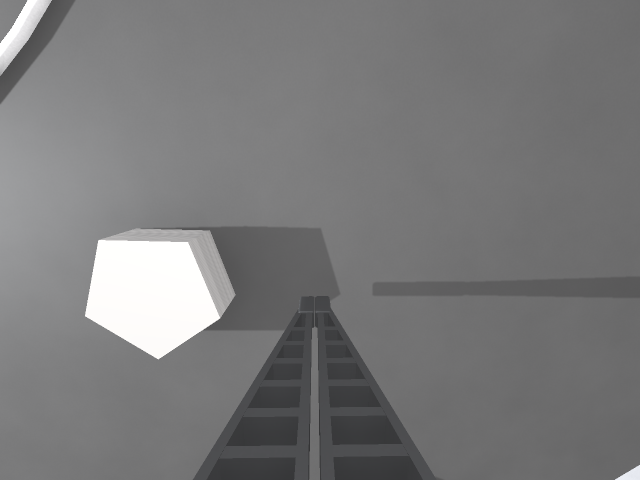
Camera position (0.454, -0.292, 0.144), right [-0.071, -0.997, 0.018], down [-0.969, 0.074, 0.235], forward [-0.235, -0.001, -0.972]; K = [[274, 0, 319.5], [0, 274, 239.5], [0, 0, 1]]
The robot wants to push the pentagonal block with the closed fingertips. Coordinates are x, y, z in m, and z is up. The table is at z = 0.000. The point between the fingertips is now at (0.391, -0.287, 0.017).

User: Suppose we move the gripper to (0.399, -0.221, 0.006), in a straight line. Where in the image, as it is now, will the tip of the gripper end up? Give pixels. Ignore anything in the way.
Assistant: (190, 289)

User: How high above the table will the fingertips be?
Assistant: 0.006 m

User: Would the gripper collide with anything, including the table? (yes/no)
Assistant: yes
